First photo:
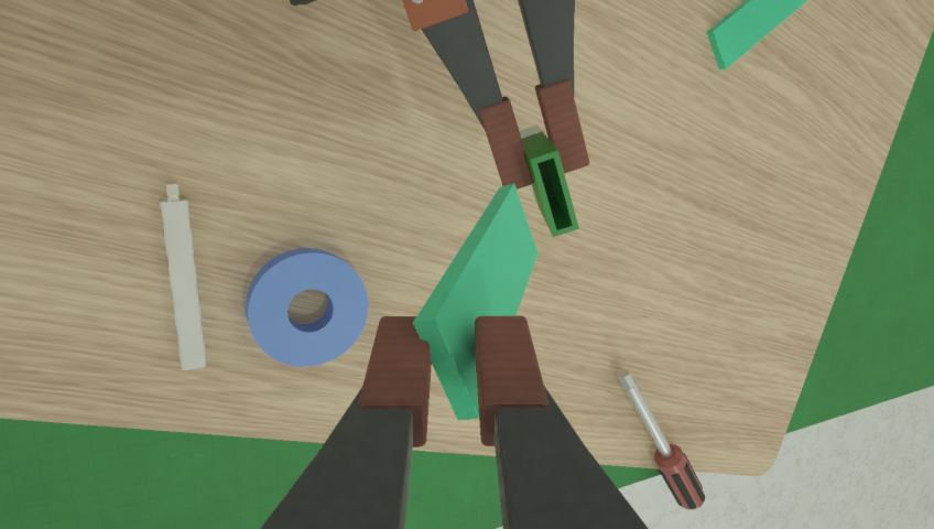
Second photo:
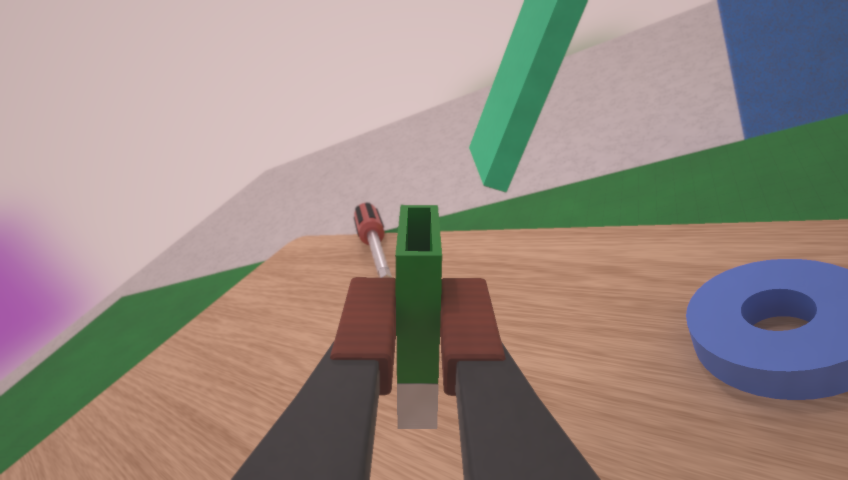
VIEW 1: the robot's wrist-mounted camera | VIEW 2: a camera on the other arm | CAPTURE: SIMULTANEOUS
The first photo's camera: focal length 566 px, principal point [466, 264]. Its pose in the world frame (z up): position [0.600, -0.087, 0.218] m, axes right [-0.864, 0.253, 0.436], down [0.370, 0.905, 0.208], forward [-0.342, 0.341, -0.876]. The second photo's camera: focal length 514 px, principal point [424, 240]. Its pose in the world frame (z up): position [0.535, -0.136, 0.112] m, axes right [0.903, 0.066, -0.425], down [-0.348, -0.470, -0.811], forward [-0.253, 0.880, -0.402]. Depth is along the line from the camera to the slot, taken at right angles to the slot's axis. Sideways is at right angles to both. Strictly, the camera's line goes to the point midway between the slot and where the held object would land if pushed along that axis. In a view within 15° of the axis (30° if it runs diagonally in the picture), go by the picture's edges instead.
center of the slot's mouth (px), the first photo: [555, 195]
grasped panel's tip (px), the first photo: [519, 220]
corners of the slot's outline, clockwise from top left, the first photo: [537, 163], [553, 157], [572, 225], [556, 230]
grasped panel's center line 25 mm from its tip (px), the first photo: [501, 258]
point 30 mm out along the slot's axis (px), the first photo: [575, 228]
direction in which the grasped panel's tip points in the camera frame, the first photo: [0.26, -0.45, 0.86]
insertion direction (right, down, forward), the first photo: [-0.03, -0.40, 0.91]
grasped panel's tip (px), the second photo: [485, 168]
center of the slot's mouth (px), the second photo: [419, 227]
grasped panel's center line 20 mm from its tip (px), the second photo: [525, 68]
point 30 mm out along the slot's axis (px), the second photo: [420, 78]
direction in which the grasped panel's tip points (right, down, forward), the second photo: [-0.31, 0.85, 0.42]
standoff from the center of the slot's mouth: 13 mm
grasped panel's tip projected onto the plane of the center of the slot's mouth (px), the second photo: [481, 229]
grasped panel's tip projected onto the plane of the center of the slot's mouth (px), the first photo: [514, 206]
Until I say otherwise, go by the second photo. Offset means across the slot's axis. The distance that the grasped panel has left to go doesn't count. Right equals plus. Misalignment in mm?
13 mm
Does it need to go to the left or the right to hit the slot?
left
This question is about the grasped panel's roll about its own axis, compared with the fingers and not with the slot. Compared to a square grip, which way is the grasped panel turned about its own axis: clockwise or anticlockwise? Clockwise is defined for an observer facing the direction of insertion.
anticlockwise
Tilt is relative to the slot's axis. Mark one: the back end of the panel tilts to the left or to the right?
right
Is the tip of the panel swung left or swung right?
It's swung left.
